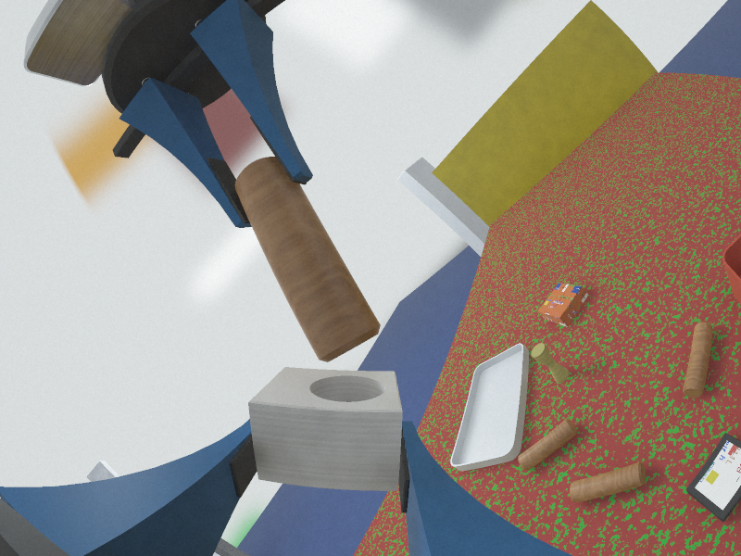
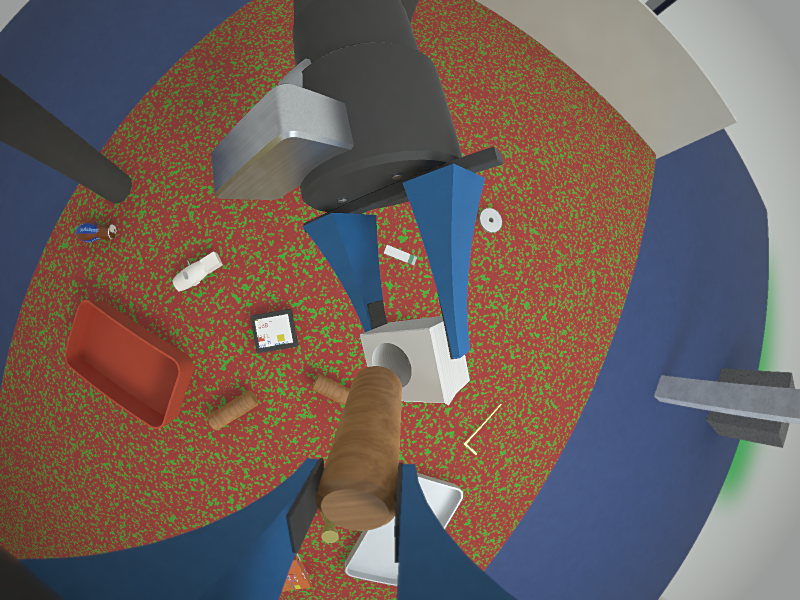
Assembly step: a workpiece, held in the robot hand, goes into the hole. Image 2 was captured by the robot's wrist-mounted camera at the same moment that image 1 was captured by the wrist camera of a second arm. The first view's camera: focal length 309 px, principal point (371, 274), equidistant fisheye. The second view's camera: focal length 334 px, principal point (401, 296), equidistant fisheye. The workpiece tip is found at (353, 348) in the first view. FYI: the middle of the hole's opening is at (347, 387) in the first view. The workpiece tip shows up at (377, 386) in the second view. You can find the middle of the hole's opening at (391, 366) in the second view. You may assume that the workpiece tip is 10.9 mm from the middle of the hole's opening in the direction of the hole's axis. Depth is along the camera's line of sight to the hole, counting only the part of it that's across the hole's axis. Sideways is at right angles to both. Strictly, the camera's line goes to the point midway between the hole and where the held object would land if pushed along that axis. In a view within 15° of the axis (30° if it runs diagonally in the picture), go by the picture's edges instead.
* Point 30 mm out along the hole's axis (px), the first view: (347, 287)
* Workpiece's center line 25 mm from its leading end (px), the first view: (314, 279)
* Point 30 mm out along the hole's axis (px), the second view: (346, 390)
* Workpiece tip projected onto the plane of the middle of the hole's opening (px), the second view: (391, 377)
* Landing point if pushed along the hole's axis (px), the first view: (352, 381)

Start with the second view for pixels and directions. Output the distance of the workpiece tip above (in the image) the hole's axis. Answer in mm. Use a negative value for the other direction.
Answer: -4.7

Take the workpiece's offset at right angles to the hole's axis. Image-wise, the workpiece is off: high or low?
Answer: Low

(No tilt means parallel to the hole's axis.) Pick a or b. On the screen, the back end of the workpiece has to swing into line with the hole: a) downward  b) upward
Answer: b

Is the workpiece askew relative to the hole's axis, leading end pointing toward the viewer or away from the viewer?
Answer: Away

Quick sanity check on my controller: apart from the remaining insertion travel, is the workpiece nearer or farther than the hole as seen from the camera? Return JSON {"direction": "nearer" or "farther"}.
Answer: {"direction": "farther"}
